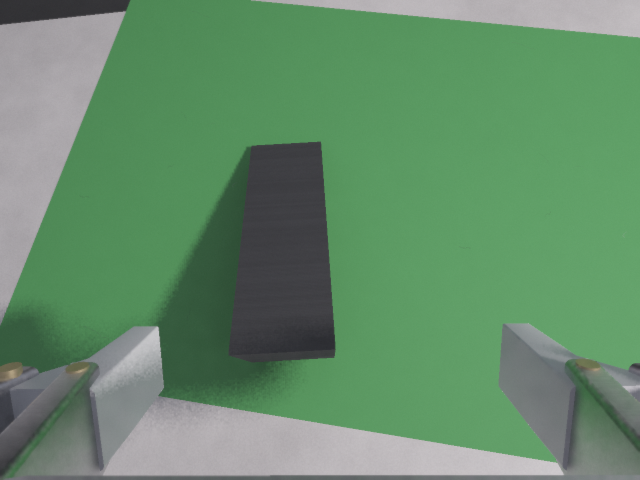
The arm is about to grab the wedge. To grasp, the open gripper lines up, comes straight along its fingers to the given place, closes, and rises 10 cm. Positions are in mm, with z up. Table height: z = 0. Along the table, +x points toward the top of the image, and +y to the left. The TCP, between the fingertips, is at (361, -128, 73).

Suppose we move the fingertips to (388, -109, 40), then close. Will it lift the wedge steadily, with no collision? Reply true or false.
true
